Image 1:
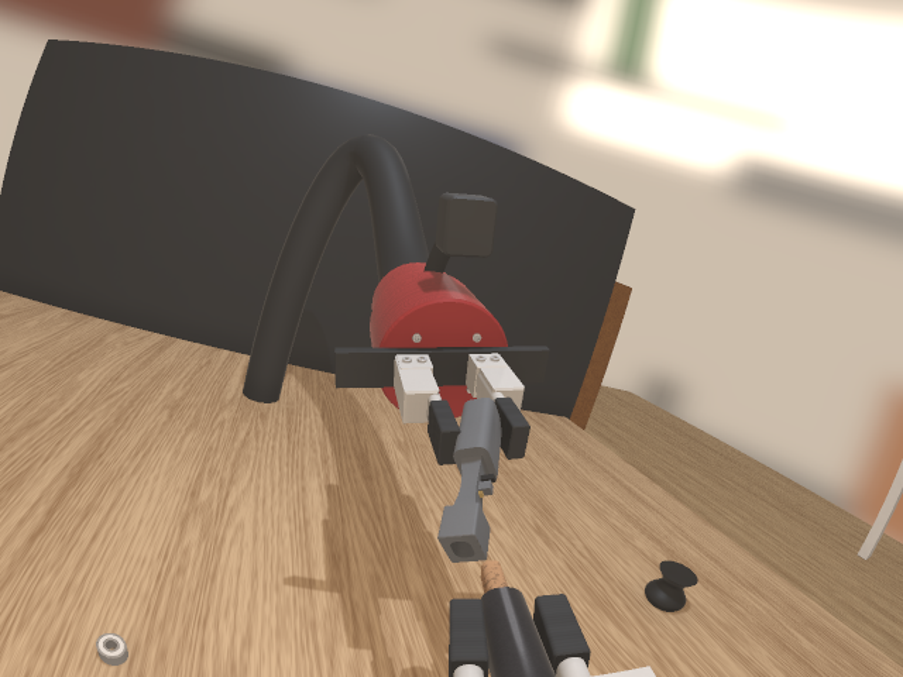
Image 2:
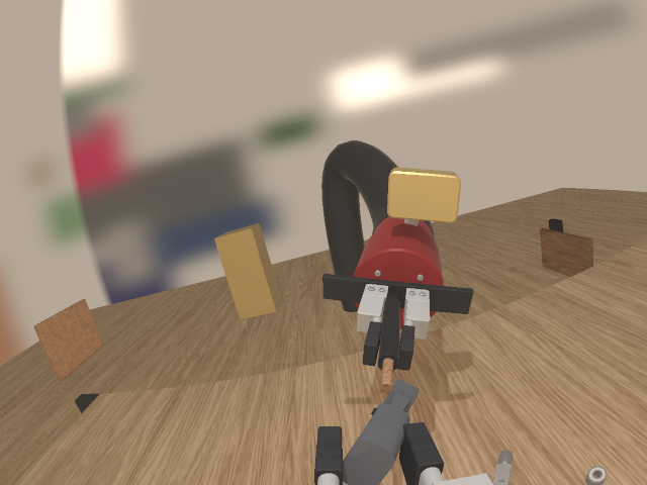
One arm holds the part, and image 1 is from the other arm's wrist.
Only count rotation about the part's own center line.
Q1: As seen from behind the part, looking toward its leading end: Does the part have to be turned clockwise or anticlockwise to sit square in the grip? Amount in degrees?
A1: Anticlockwise, 26 deg
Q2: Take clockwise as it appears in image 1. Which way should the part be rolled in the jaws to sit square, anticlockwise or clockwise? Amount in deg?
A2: Clockwise, 26 deg
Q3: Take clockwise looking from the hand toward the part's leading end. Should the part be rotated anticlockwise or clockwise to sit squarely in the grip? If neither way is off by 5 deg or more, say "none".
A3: Anticlockwise
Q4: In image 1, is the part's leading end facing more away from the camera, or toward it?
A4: Toward
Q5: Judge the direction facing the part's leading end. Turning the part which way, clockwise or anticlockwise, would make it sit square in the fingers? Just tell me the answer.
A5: Clockwise
